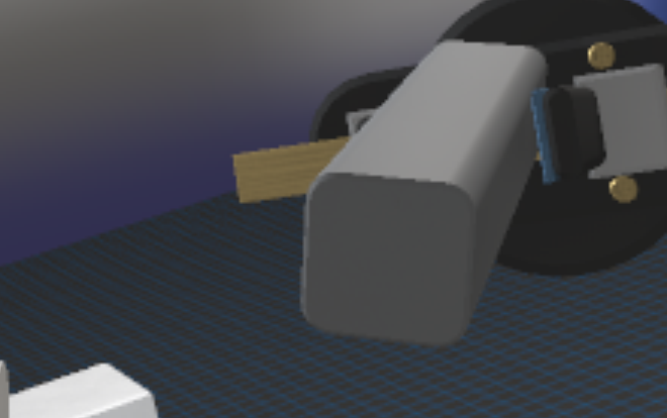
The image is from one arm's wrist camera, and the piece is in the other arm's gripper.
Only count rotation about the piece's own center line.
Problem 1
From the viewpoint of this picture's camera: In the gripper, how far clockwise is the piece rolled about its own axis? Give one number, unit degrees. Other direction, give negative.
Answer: +14

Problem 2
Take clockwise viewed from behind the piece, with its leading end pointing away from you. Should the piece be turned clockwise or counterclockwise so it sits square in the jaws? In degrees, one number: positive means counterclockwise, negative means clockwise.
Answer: -14
